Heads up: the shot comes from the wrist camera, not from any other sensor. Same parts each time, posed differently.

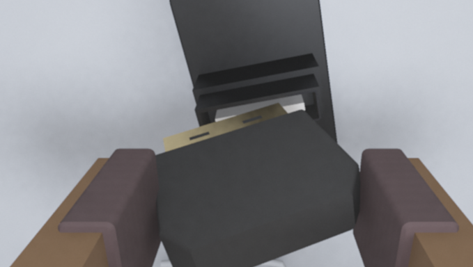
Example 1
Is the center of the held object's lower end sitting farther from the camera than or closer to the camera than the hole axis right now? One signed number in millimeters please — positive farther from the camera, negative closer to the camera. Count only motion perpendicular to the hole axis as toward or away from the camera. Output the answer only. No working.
+2.7

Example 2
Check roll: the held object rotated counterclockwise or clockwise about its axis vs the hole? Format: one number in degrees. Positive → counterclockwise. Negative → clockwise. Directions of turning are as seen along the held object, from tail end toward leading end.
+0.2

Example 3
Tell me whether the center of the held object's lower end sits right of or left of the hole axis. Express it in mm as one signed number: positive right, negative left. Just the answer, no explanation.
-9.7

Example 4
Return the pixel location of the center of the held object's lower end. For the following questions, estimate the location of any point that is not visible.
(225, 131)

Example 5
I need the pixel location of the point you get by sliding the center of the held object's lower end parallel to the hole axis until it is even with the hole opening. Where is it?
(226, 121)

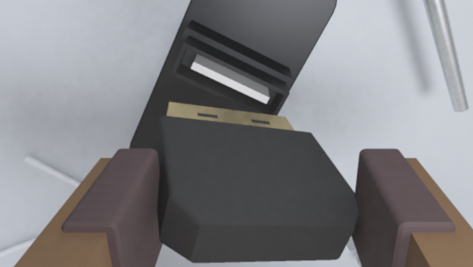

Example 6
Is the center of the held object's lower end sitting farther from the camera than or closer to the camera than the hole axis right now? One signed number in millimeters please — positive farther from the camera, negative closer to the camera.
+4.9

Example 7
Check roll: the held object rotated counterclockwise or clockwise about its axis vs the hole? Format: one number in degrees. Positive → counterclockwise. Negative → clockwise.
+11.6

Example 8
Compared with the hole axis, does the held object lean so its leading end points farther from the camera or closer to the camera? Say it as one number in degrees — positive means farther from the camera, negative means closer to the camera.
-6.1

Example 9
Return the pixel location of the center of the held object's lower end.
(227, 121)

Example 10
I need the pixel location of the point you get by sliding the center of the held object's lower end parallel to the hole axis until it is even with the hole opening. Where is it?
(229, 98)

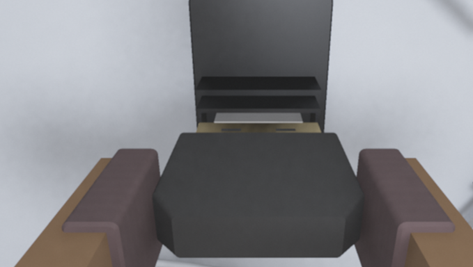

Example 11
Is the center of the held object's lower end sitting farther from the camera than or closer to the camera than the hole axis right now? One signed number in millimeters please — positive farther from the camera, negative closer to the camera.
0.0

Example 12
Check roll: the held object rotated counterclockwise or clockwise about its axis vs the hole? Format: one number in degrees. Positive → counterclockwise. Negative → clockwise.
0.0

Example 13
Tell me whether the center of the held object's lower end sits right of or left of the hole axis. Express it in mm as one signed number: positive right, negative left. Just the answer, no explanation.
0.0

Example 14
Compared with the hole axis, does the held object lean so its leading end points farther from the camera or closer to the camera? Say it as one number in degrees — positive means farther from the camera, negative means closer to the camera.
0.0

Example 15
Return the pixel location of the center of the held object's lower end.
(258, 135)

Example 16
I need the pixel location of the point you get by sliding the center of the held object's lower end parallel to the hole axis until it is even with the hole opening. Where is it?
(258, 126)

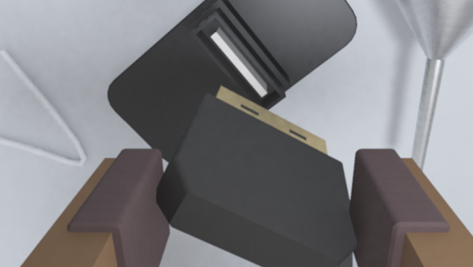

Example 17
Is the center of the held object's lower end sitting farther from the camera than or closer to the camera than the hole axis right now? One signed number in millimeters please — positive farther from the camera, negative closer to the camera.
+9.7

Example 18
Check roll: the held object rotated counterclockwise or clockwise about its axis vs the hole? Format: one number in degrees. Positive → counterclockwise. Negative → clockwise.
+22.3

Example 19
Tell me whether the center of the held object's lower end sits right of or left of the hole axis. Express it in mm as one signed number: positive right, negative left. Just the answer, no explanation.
+9.6

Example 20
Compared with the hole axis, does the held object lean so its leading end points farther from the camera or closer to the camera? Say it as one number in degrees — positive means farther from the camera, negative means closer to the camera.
-6.6

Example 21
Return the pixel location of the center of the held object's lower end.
(268, 124)

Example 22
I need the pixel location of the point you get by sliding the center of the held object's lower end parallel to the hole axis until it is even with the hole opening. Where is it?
(266, 94)

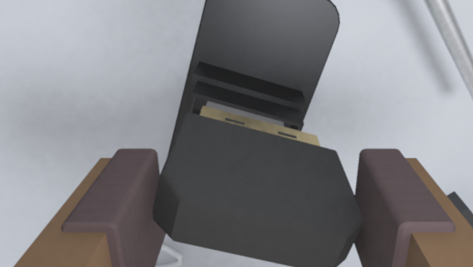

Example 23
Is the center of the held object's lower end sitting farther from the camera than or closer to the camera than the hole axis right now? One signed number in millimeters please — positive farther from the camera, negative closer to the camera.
-3.6

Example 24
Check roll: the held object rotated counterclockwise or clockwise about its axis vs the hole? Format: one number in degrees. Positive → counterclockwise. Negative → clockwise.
+1.0

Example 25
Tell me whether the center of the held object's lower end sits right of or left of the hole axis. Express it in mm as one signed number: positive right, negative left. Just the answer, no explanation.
+3.9

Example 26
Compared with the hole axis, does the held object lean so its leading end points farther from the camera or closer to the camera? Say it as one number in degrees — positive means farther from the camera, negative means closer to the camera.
0.0

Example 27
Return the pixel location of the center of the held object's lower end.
(257, 132)

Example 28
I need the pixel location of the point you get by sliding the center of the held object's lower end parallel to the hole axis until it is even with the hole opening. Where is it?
(256, 113)
